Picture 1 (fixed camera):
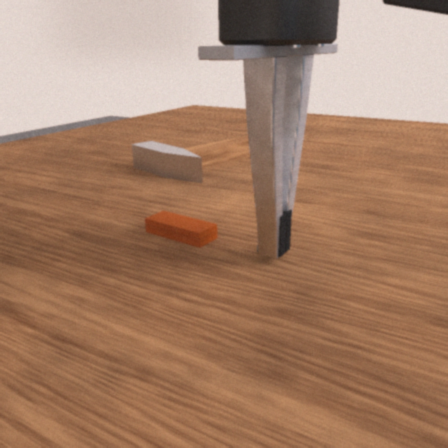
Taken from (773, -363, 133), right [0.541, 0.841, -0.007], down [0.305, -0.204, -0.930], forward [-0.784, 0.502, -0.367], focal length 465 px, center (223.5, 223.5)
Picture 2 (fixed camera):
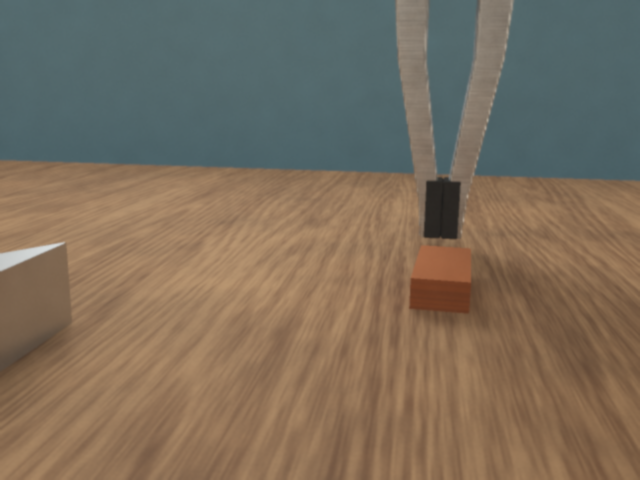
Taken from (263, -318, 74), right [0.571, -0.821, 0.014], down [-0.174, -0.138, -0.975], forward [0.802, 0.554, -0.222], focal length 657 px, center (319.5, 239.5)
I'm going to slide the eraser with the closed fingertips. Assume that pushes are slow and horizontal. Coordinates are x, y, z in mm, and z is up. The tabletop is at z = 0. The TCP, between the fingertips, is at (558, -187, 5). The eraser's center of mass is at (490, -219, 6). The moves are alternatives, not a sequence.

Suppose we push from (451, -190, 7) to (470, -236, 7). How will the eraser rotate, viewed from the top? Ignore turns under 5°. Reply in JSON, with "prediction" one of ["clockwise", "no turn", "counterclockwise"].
{"prediction": "counterclockwise"}

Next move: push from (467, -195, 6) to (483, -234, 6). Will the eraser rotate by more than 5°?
Yes.

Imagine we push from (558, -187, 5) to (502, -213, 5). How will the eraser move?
It slides along with almost no turn.

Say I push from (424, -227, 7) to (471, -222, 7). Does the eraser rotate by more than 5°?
No.

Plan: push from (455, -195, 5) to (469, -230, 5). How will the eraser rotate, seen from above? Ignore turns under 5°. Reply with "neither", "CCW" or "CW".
CCW

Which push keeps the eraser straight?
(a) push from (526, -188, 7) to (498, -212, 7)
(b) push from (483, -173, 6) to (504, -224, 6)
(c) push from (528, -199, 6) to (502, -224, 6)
(a)

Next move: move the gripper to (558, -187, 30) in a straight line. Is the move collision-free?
Yes

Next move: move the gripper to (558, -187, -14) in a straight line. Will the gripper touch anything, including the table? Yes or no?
Yes

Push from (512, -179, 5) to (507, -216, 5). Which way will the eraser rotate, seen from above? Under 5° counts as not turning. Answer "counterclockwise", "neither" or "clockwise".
clockwise

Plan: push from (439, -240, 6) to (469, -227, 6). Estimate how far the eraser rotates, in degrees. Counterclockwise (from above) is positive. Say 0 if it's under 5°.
0
